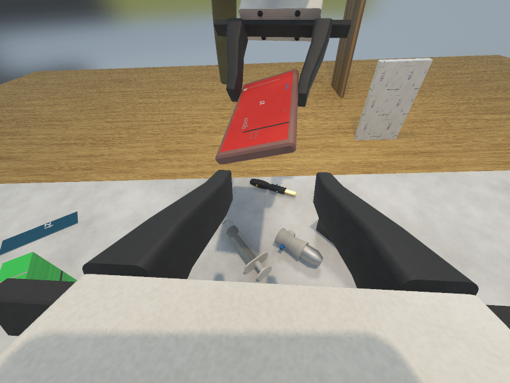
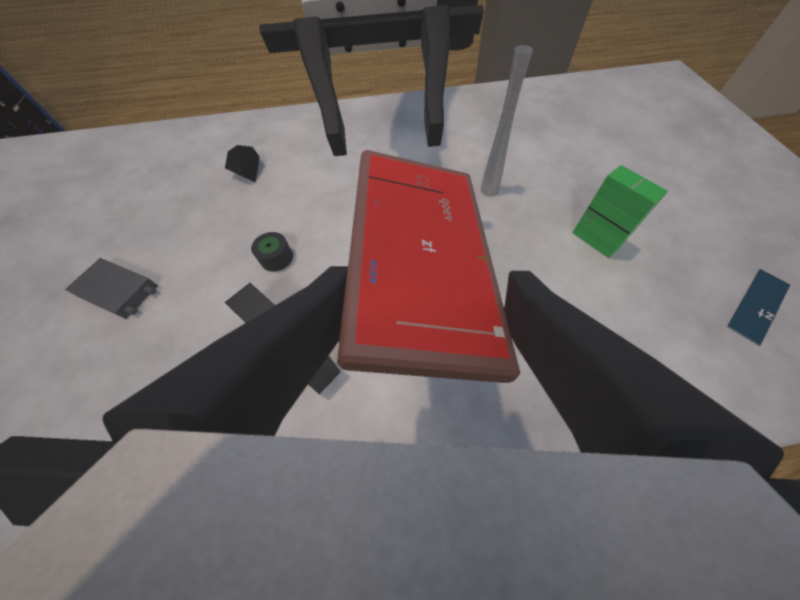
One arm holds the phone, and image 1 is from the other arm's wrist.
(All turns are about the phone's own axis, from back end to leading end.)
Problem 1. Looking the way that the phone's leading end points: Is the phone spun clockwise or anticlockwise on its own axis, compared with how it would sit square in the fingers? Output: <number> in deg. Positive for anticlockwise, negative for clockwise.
-16.7
